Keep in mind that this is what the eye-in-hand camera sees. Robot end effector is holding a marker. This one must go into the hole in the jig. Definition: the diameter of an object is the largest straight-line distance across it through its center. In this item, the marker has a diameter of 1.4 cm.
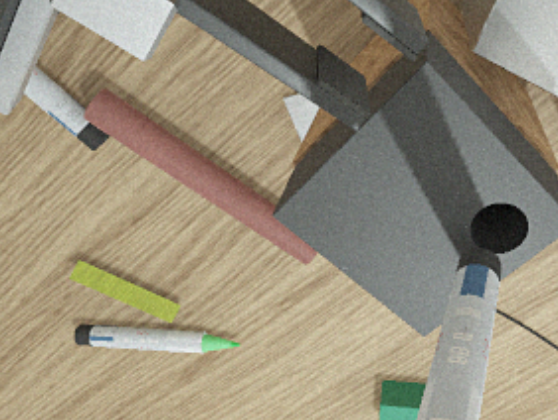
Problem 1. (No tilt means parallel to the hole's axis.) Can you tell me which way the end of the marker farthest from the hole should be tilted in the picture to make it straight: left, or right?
Right
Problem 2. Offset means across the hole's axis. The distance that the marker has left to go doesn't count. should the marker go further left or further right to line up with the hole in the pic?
further right
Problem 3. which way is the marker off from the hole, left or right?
left
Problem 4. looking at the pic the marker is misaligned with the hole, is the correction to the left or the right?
to the right
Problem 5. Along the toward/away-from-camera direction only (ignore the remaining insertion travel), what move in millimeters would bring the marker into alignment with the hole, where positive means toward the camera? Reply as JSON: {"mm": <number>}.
{"mm": 8.7}
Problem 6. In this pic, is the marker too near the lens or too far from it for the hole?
Too far
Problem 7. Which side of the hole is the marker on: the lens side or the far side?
the far side
